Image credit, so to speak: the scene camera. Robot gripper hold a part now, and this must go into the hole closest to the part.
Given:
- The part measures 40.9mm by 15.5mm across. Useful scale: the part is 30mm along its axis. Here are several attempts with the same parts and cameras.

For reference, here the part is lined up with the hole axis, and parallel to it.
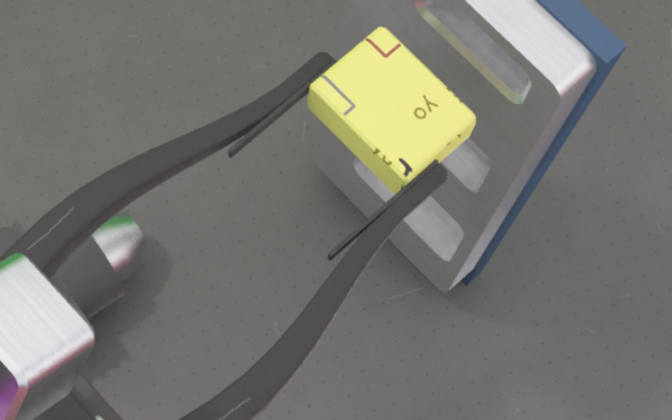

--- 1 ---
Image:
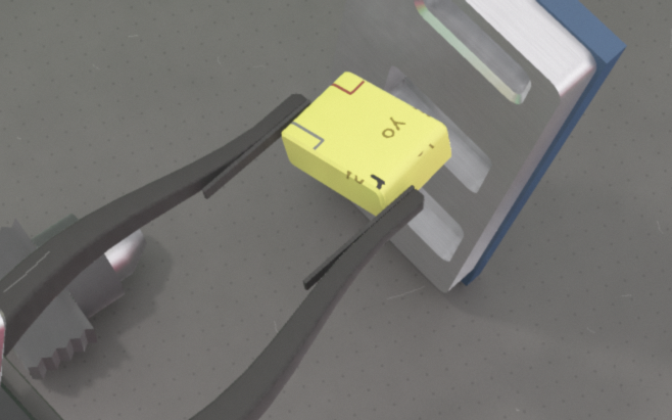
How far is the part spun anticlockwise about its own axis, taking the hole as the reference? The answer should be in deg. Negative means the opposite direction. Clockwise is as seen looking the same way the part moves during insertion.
23
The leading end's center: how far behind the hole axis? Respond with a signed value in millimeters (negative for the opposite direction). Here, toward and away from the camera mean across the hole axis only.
3.5
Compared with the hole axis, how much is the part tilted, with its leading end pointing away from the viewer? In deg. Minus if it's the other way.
3
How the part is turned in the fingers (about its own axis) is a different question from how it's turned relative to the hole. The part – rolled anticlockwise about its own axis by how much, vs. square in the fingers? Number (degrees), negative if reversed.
9
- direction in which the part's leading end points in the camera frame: [0.69, -0.68, 0.24]

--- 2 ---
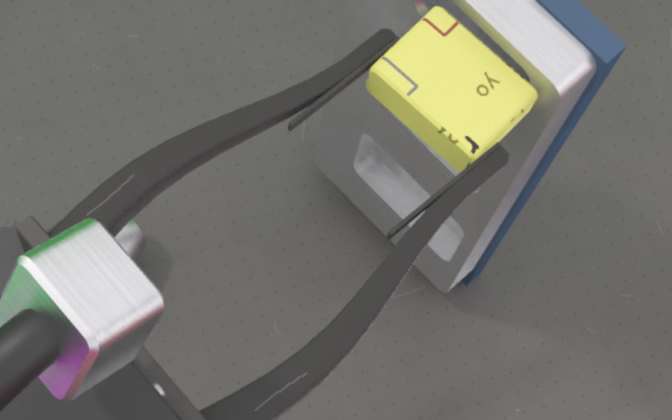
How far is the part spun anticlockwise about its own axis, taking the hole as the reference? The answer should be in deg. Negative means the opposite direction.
-1
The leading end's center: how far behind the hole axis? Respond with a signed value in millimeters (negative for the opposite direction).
-2.3
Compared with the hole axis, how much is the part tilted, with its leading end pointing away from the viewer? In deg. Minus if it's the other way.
1
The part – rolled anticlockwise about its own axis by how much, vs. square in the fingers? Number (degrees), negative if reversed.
0
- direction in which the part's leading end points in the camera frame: [0.70, -0.68, 0.21]
